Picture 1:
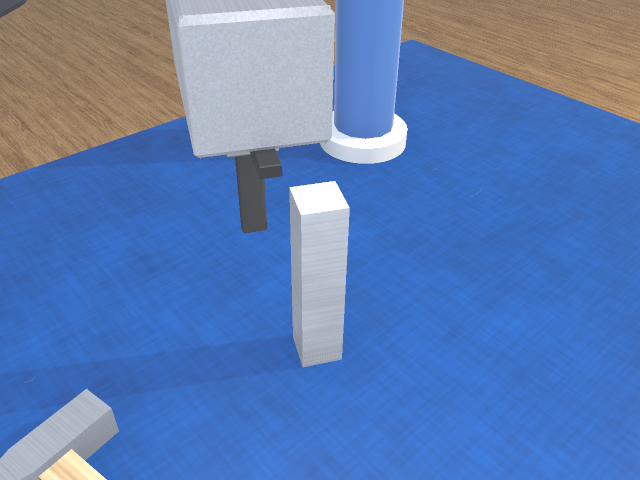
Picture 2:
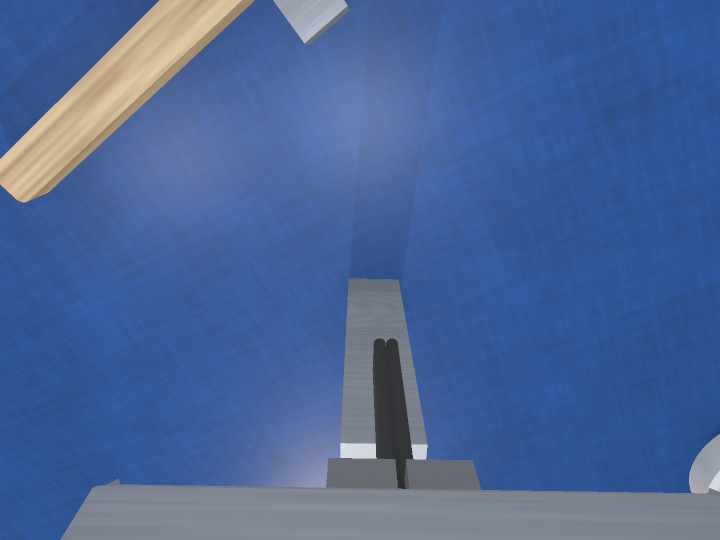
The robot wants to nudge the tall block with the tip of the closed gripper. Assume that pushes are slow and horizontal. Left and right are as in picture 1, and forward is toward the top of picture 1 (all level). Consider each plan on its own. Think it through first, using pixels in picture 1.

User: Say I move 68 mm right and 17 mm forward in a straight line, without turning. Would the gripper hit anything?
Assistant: Path of the gripper's tip: (254, 228) to (374, 212)
Height above the table: 108 mm to 108 mm
After 18 mm, a finger hits the tall block at (297, 203).
Answer: Yes

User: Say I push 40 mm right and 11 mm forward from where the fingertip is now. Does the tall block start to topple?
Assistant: Center of mass: (317, 280)
Path: (254, 228) to (327, 217)
The push is 108 mm up, and the edge of the base is 13 mm past the center of mass.
Tipping takes table friction over about 0.1, and most tables have more.
Answer: Yes

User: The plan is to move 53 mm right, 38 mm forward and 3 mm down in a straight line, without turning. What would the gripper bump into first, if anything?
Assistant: Path of the gripper's tip: (254, 228) to (348, 195)
Height above the table: 108 mm to 105 mm
After 18 mm, a finger hits the tall block at (293, 196).
Answer: The tall block
